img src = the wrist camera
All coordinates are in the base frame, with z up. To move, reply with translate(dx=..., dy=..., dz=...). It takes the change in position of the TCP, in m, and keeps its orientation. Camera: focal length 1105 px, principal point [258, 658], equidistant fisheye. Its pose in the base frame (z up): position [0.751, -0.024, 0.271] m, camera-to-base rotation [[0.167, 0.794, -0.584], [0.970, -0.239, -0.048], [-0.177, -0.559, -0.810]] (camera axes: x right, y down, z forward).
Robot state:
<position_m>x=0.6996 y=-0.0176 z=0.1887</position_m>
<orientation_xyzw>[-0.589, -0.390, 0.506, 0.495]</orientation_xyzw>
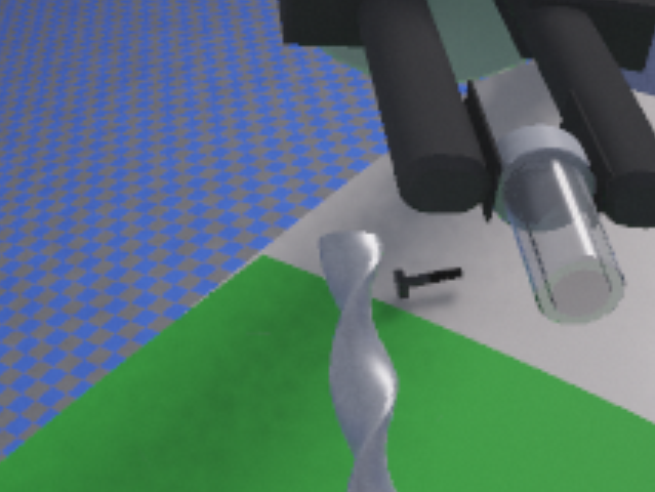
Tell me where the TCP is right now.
x=0.6996 y=-0.0176 z=0.1887
